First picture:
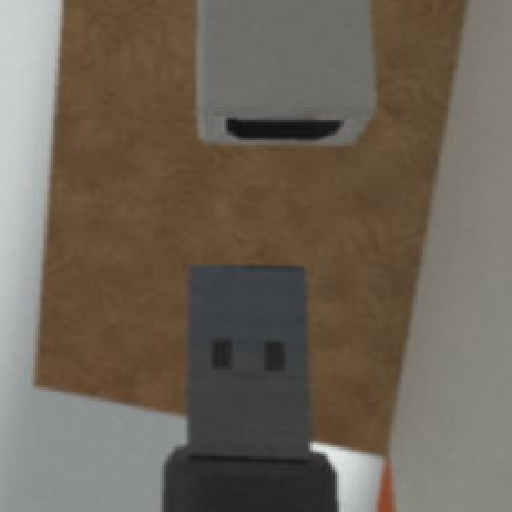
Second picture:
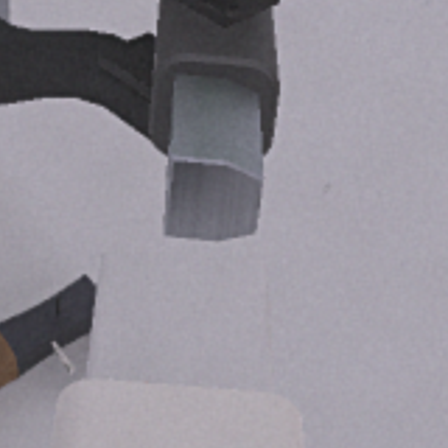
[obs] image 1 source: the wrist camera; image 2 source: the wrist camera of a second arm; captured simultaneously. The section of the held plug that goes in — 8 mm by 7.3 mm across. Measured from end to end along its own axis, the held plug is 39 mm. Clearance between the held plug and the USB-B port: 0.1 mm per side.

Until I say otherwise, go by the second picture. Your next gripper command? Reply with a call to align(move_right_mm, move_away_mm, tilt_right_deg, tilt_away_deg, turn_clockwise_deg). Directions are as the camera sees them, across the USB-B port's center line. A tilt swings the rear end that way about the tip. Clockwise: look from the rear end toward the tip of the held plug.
align(-2.2, 2.4, 0, 0, 2)
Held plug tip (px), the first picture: (247, 268)
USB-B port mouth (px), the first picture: (281, 129)
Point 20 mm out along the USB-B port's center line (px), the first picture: (287, 431)
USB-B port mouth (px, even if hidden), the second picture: (181, 316)
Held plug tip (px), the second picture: (213, 203)
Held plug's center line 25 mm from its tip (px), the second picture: (213, 37)
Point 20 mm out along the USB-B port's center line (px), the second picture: (187, 147)
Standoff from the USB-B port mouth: 9.7 mm
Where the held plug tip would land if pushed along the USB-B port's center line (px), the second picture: (213, 292)
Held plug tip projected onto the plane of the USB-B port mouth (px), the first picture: (246, 135)
